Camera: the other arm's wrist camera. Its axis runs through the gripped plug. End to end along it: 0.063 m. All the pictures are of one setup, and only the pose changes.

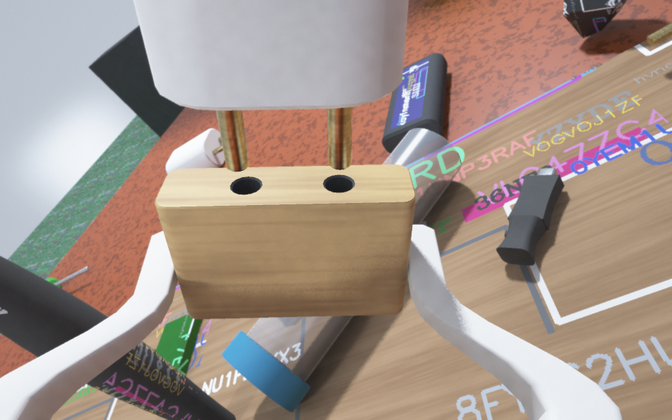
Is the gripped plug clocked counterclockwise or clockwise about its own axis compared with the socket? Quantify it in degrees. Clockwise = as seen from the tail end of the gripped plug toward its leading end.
0°
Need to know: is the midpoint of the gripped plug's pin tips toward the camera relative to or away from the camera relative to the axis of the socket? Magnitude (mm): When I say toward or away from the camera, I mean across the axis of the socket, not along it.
Toward, 5 mm
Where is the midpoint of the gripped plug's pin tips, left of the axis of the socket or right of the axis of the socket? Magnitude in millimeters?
0 mm
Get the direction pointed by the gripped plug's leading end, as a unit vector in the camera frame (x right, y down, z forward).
[0.01, 0.79, 0.61]

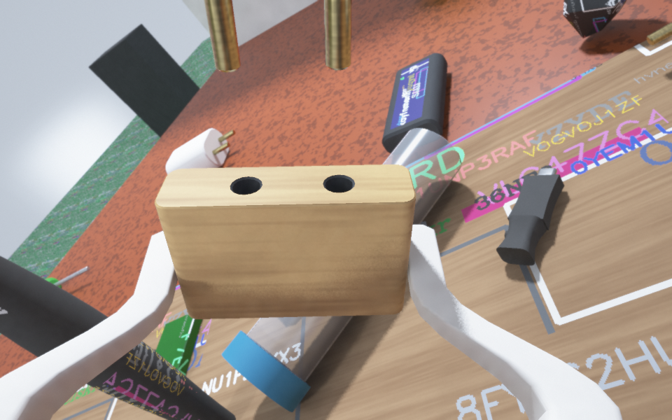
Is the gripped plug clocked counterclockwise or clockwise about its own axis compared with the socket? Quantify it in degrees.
0°
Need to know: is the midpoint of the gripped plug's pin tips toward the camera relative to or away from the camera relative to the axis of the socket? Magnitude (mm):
0 mm
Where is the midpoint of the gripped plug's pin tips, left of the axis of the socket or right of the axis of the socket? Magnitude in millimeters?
0 mm
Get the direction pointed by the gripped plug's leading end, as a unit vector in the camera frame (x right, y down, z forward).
[0.01, 0.79, 0.61]

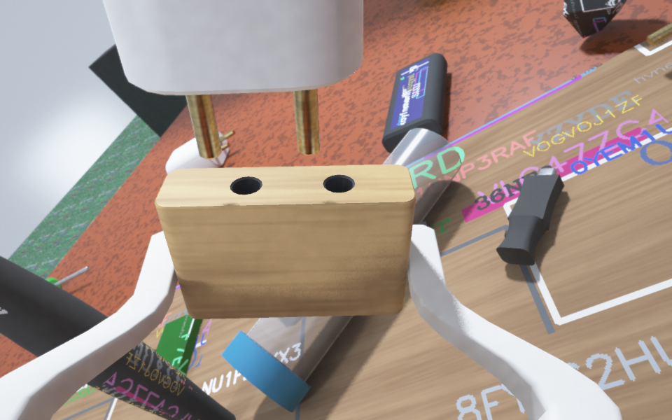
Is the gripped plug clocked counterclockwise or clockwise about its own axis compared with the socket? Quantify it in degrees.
0°
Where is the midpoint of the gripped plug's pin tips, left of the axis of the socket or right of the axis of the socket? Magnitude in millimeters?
Left, 6 mm
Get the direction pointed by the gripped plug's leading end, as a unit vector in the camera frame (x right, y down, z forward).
[0.03, 0.80, 0.60]
